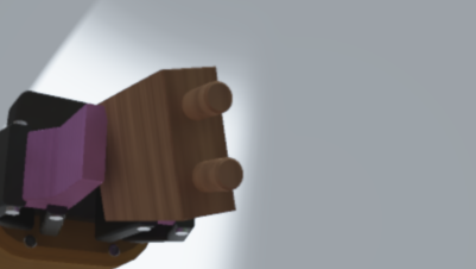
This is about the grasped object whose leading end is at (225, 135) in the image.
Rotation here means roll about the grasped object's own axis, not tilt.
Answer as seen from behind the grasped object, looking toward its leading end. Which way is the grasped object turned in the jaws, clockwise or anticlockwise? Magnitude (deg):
16° clockwise

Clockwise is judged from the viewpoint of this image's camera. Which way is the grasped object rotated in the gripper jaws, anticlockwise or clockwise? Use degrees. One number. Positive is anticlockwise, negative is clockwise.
16

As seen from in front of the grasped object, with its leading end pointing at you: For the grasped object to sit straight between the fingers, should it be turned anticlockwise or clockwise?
Clockwise

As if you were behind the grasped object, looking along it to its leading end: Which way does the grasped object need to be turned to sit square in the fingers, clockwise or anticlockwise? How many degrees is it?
16° anticlockwise
